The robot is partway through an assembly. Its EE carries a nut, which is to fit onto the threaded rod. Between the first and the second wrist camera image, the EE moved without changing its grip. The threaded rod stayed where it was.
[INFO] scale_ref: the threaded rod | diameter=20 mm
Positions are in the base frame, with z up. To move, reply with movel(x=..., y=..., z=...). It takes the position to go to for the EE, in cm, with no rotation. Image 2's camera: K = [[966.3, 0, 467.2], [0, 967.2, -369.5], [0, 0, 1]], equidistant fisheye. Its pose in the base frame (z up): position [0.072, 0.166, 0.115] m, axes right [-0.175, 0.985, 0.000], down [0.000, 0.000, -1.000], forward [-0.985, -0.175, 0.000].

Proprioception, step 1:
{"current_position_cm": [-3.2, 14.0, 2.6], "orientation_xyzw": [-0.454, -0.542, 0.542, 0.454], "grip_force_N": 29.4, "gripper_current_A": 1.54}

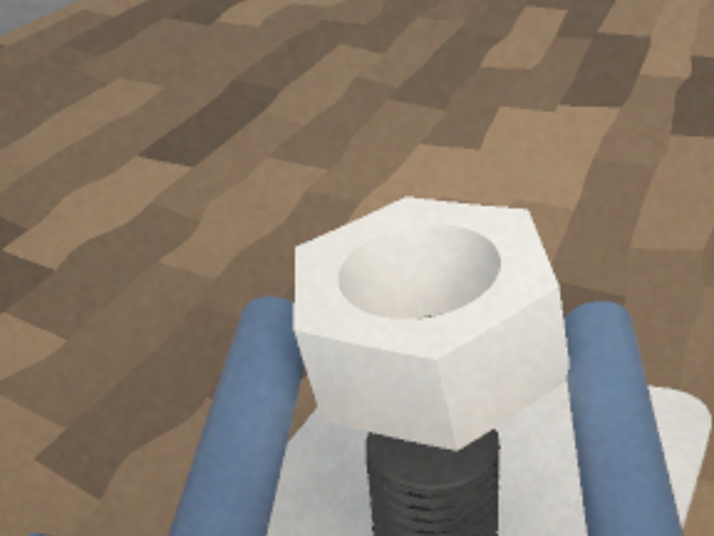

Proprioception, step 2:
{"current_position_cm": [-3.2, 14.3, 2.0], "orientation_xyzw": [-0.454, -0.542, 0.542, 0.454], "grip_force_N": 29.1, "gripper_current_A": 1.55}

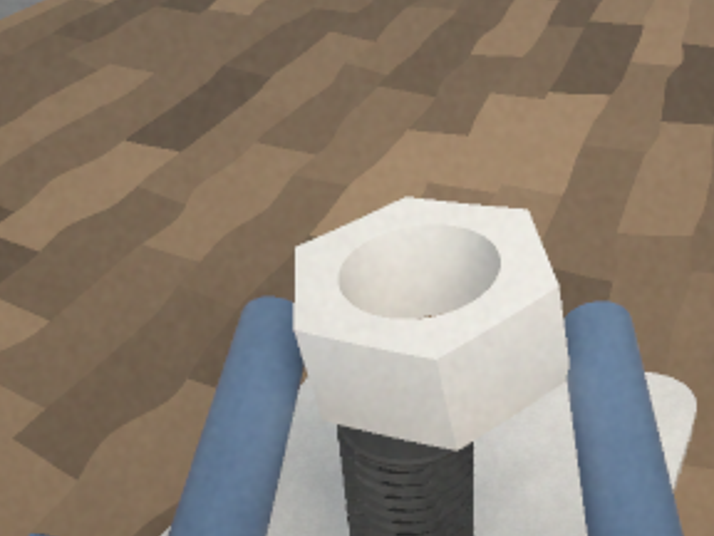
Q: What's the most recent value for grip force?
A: 29.1 N
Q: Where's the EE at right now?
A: [-3.2, 14.3, 2.0]
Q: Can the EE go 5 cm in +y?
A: movel(x=-3.2, y=19.3, z=2.0)
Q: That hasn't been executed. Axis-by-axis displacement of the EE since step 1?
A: [0.0, 0.3, -0.6]
